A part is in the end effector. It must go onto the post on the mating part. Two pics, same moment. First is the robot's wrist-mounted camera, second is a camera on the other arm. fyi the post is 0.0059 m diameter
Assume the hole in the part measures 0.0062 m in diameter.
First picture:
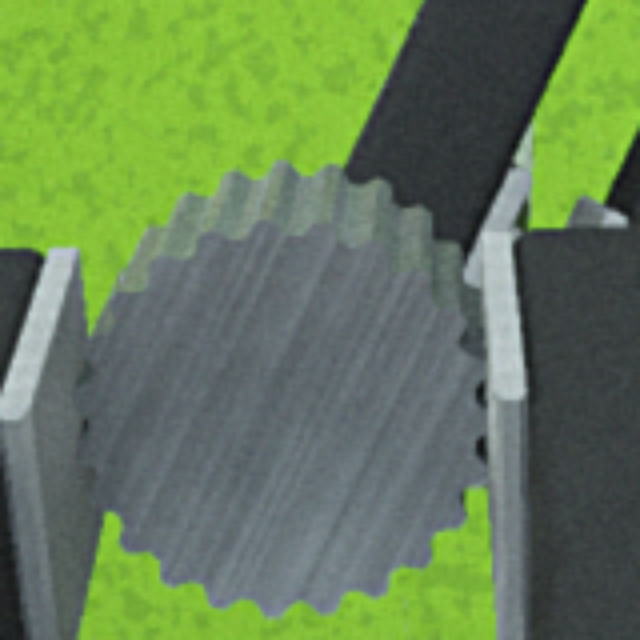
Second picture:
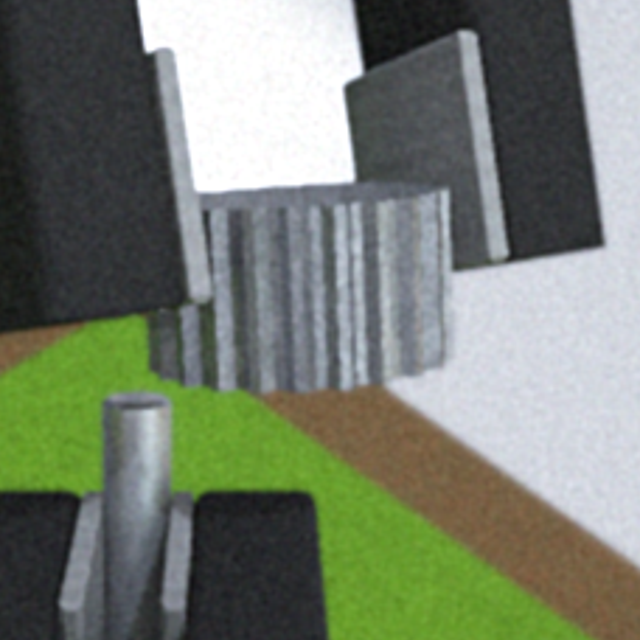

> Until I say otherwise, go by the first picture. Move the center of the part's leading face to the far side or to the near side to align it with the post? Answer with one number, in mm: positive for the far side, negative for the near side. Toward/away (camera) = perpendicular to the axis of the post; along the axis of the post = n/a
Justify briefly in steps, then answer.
The first picture: leading end at (297, 344), post at (468, 453)
The second picture: leading end at (300, 360), post at (136, 397)
Let g be the gap along the axis, d the offset away from the first picture's camera, and s the offset to the right in the first picture
s ≈ -12.6 mm
In the first picture it looks -5.7 mm out along the axis: 0.39 g + 0.91 d + 0.11 s = -5.7
In the second picture it looks 2.8 mm out along the axis: 0.98 g + 0.18 d - 0.03 s = 2.8
Solving: g = 3.6 mm, d = -6.3 mm
Answer: 6.3
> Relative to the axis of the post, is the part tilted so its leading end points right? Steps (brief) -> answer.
Leading end at (297, 344)
10 mm back along its center line: (287, 400)
If it were straight, that would be at (277, 402)
The difference has a component of 9.2 px right
At about 16.63 px/mm, that's 9.2 / 16.63 = 0.6 mm
Its tail end leans asin(0.6 / 10) = 3° that way, so its leading end points left
Answer: no
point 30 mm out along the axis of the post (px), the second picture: (132, 33)
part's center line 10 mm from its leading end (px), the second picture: (295, 237)
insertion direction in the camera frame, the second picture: [0.00, 0.99, 0.15]
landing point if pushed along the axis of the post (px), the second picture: (300, 405)
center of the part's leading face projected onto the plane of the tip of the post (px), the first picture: (304, 325)
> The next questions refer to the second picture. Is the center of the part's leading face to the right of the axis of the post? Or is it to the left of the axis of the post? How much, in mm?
right, 13.6 mm
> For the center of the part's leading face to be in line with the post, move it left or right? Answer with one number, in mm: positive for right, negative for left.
-13.6
